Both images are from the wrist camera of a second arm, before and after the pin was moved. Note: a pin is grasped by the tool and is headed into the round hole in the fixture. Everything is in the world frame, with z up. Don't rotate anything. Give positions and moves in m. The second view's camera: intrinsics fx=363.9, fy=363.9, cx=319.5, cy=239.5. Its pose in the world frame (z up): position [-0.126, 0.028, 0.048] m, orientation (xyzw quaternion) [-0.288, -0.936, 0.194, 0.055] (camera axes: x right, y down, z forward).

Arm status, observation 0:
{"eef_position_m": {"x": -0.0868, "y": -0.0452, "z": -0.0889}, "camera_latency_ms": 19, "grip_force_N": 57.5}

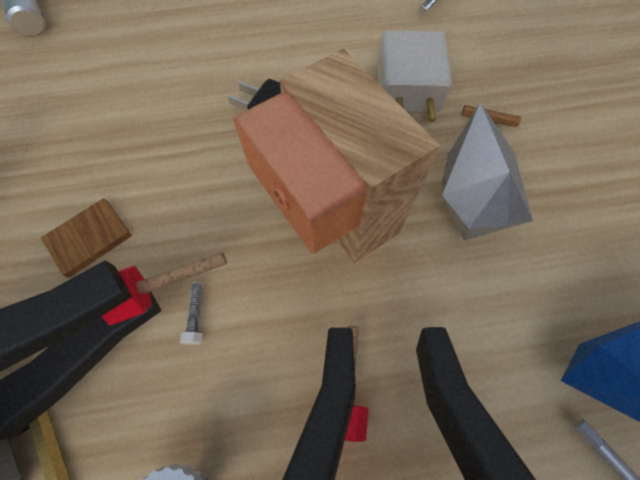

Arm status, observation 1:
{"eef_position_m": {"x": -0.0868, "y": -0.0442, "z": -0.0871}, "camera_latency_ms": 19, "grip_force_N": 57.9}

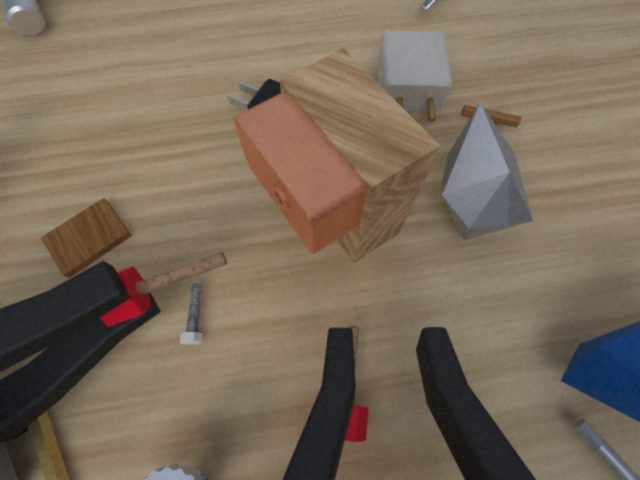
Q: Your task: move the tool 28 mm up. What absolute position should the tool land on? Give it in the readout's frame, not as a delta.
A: {"x": -0.0868, "y": -0.0442, "z": -0.0591}
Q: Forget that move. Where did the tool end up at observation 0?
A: {"x": -0.0868, "y": -0.0452, "z": -0.0889}
